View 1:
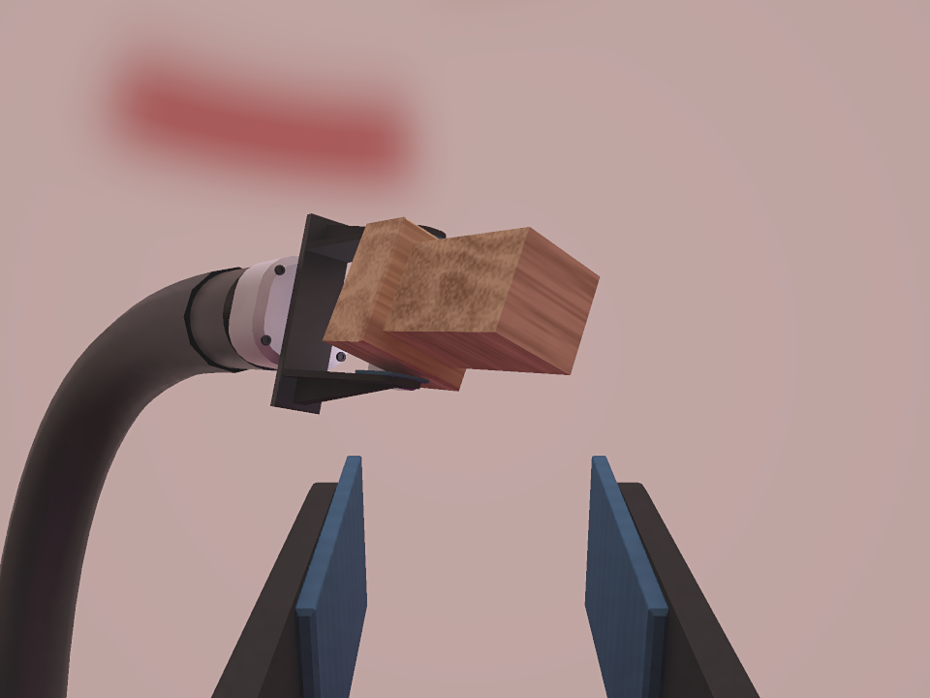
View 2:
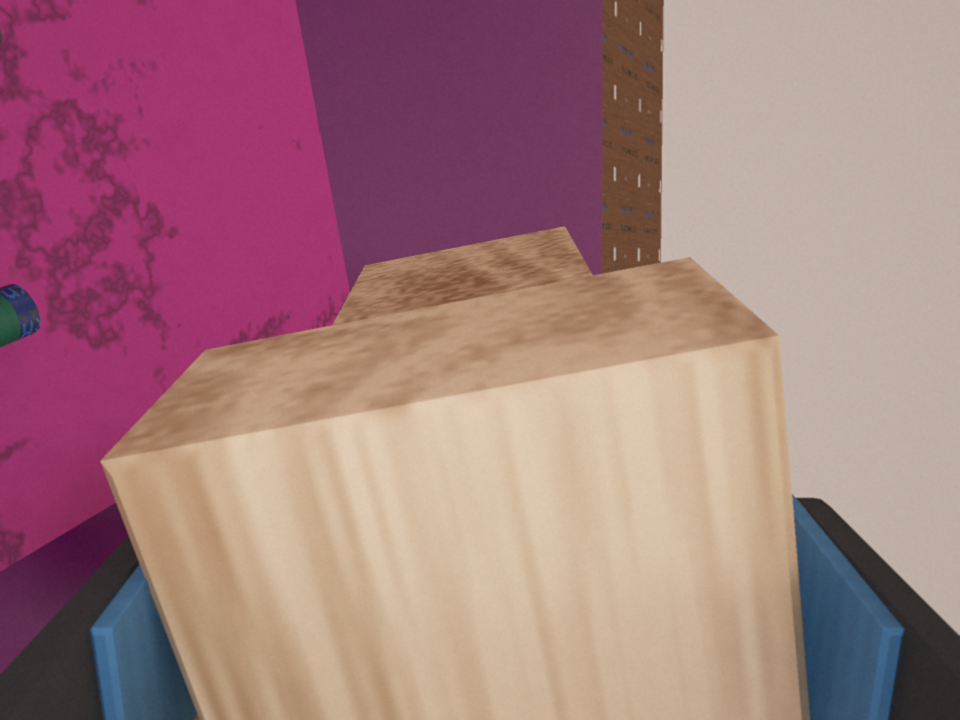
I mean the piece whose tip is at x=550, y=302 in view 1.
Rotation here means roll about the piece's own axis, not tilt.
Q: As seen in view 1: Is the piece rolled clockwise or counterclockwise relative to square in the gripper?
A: Clockwise

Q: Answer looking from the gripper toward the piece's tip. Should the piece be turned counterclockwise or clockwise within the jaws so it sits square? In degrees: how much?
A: Clockwise, 11°

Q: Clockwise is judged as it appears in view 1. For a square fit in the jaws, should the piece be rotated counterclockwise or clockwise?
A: Counterclockwise
